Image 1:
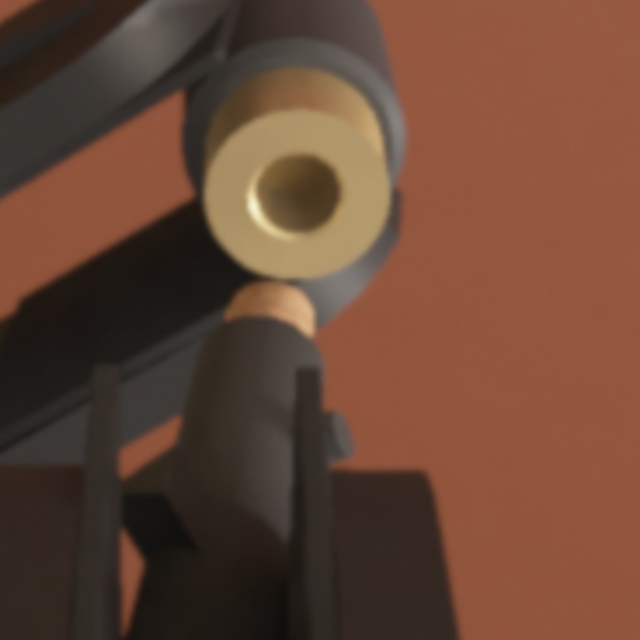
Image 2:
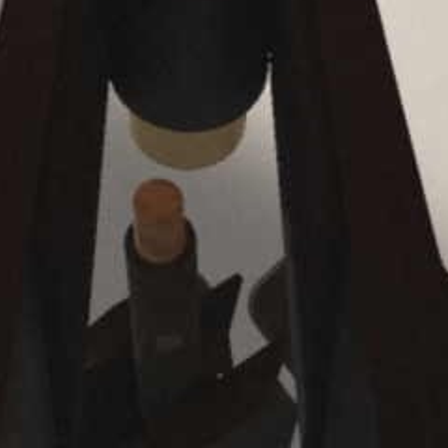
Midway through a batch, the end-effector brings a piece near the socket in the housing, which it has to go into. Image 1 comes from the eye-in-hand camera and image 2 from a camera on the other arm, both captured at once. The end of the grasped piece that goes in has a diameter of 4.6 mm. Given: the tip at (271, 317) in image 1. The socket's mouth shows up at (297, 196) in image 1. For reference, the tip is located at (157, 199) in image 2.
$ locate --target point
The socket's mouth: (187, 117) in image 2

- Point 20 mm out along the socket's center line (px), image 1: (312, 365)
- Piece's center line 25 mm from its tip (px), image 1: (215, 594)
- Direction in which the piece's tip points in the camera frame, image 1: [0.13, -0.43, 0.89]
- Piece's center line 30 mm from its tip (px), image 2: (170, 388)
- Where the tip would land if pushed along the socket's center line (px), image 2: (157, 154)
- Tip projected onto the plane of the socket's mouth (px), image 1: (268, 263)
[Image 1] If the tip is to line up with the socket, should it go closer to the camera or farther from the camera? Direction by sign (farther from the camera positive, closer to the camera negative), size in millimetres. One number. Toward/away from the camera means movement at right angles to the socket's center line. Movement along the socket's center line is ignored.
-4
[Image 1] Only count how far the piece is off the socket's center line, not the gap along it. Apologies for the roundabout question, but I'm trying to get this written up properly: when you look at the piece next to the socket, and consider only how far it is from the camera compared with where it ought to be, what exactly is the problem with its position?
It's too far from the camera
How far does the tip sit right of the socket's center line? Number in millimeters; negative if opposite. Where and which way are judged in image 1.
-2
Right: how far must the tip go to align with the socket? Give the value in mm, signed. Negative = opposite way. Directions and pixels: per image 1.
2
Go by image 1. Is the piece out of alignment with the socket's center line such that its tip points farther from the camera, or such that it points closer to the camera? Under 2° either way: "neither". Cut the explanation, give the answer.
neither
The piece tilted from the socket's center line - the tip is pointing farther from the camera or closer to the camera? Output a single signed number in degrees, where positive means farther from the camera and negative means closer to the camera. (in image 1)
-1
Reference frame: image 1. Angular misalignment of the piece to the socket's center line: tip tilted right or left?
Right
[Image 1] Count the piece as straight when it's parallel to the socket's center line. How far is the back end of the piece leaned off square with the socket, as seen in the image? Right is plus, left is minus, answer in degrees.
-7°
